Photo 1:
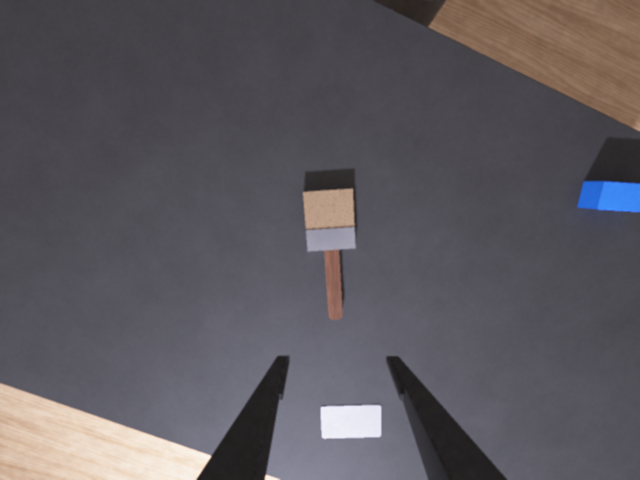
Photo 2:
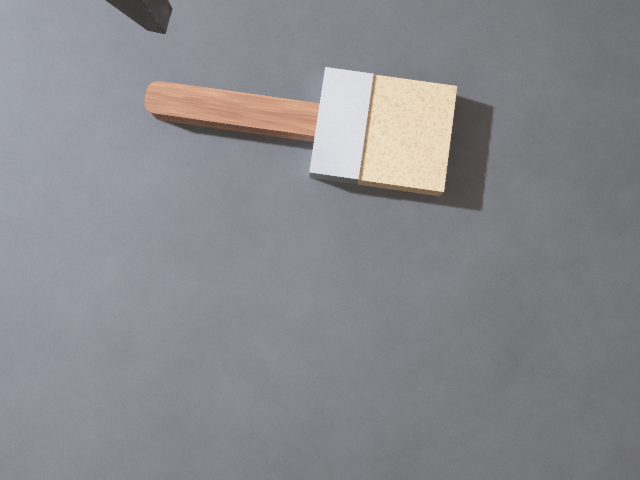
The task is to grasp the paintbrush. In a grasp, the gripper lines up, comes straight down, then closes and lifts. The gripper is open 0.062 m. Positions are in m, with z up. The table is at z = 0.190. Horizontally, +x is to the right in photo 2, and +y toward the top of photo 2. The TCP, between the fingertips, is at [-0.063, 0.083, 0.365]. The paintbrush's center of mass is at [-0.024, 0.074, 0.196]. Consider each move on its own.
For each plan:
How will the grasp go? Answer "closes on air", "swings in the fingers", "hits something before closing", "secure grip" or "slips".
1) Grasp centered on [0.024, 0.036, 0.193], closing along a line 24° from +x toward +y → slips
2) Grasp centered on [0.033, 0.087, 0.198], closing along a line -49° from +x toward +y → slips
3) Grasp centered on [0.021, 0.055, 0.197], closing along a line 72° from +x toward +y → hits something before closing
